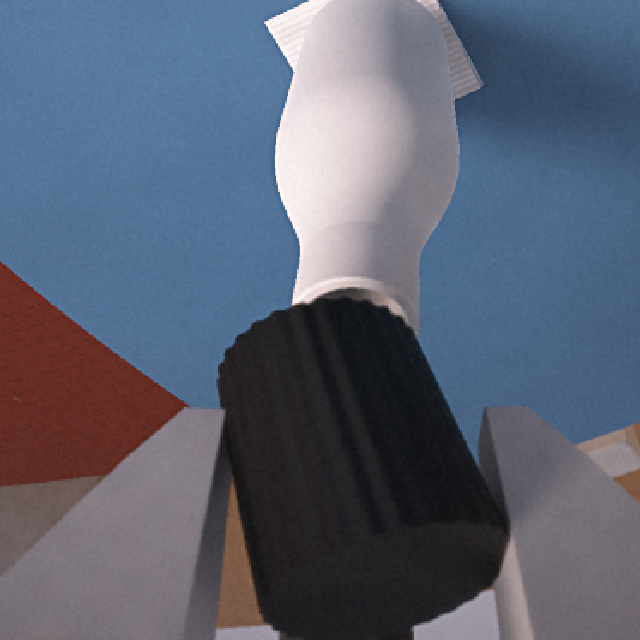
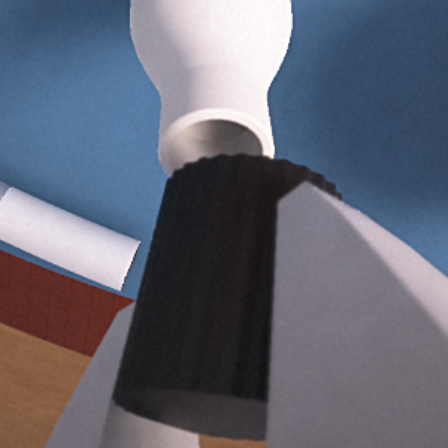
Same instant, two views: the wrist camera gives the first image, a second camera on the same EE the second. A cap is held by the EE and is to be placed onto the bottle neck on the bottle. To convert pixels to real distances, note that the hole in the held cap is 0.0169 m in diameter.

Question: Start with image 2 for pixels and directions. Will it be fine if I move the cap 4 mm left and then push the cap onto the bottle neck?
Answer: No. Swing the cap's rear end 11.2° right and 13.3° to the near side, pivoting on its leading end. Then make that move, and slide it straight on.
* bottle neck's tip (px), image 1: (354, 325)
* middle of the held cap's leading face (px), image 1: (319, 371)
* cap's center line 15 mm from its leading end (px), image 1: (353, 478)
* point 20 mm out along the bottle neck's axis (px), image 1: (344, 457)
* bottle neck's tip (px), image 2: (216, 155)
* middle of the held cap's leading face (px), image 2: (253, 204)
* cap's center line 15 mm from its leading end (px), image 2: (237, 312)
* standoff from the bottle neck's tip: 10 mm
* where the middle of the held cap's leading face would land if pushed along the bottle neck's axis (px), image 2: (248, 151)
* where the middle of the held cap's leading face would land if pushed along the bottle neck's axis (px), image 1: (327, 307)

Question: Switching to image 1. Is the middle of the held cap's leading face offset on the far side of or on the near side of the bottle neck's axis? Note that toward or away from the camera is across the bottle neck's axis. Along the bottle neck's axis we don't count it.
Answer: near side
